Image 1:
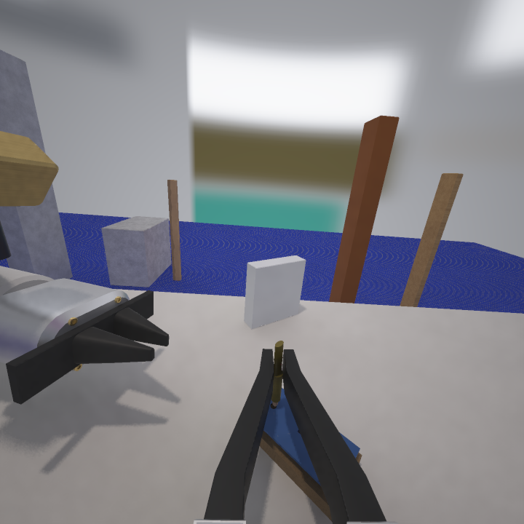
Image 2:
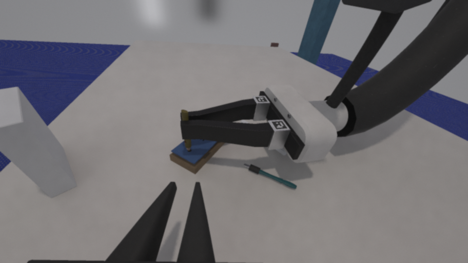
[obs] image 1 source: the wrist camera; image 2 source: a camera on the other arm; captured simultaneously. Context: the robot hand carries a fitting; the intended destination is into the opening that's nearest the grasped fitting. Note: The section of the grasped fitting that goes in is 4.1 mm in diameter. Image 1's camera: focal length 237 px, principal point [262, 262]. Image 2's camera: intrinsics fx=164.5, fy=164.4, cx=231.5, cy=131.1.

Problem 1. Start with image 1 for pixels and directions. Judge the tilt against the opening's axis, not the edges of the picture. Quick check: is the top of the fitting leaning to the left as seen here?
Yes.
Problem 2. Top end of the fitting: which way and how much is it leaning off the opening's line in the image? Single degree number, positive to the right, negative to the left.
-3°
